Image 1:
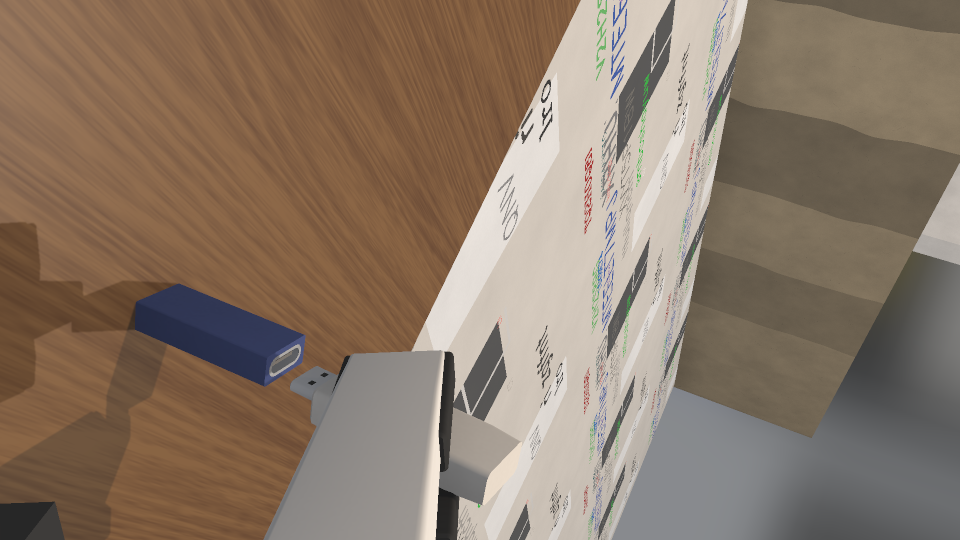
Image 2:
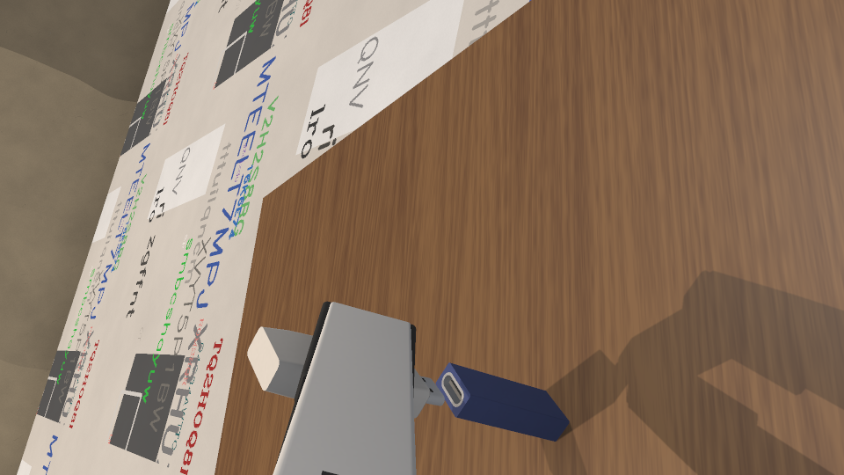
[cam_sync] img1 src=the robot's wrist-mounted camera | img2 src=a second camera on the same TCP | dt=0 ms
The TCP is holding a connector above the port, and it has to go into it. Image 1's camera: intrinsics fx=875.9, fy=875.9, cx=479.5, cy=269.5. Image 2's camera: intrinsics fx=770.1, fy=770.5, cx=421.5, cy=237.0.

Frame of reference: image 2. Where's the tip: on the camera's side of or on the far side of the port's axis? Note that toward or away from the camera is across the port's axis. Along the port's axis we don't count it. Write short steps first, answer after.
Image 2: tip at [435, 391], port at [452, 389]
Image 1: tip at [303, 377], port at [285, 360]
Let g be the gap along the axis, d the offset away from image 2's camera, and s the offset downward in image 2
s ≈ 1.5 mm
In image 2 it looks 3.4 mm out along the axis: 0.79 g + 0.61 d = 3.4
In image 1 it looks 1.7 mm across the axis (down is positive): -0.91 d - 0.42 s = 1.7
Solving: g = 6.3 mm, d = -2.6 mm
Final answer: Camera's side
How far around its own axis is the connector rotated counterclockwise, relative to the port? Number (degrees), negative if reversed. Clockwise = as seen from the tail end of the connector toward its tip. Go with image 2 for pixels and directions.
2
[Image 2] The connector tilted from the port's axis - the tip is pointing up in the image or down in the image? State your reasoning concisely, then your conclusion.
Tip at [435, 391]
30 mm back along its center line: [320, 369]
If it were straight, that would be at [317, 361]
The difference has a component of 7.2 px down in the image
At about 5.17 px/mm, that's 7.2 / 5.17 = 1.4 mm
Its tail end leans asin(1.4 / 30) = 3° that way, so its tip points up in the image
Final answer: Up
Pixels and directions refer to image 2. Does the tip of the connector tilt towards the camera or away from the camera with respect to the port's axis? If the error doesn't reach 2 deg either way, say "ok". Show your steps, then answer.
Tip at [435, 391]
30 mm back along its center line: [320, 369]
If it were straight, that would be at [317, 361]
The difference has a component of 4.3 px towards the camera
At about 2.38 px/mm, that's 4.3 / 2.38 = 1.8 mm
Its tail end leans asin(1.8 / 30) = 3° that way, so its tip points away from the camera
Final answer: Away
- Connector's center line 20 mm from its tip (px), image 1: [391, 419]
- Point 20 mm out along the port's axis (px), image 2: [380, 369]
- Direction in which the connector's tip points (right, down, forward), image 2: [0.76, 0.27, 0.59]
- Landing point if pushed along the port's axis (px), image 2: [457, 397]
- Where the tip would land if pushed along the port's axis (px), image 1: [276, 365]
